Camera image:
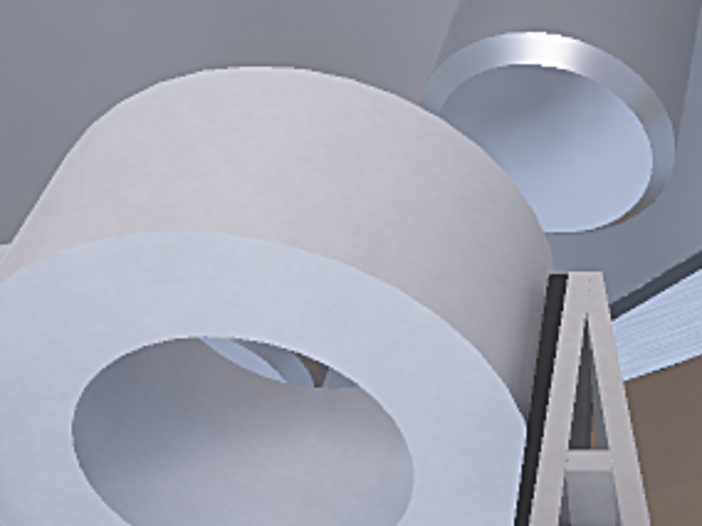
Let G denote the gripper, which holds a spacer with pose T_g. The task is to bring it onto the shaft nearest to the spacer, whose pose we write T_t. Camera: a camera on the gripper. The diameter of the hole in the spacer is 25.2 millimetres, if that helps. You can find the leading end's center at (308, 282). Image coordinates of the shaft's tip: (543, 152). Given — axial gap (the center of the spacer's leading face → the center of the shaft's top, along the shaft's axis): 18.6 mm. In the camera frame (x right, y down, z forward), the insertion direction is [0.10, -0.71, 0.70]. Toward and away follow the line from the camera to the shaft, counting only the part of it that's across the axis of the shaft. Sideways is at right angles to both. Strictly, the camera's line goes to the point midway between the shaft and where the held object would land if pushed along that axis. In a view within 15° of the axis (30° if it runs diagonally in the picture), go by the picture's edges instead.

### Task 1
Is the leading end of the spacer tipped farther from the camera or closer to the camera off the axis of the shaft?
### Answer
Farther
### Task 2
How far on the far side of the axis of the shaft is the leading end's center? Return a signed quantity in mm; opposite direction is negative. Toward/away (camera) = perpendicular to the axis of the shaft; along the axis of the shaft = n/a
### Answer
6.9
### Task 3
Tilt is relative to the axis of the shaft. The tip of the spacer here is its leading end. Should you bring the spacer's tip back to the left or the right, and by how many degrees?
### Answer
The right, 2.8°
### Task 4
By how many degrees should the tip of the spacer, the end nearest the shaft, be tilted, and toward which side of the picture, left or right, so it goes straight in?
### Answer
2.8° to the right
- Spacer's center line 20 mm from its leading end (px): (250, 448)
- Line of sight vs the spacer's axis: 41.5°
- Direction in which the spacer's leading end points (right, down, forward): [0.00, -0.63, 0.78]
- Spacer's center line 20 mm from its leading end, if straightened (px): (232, 466)
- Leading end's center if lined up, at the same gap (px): (505, 292)
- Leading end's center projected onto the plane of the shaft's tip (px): (364, 145)
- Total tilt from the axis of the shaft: 8.5°
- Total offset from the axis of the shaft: 17.4 mm
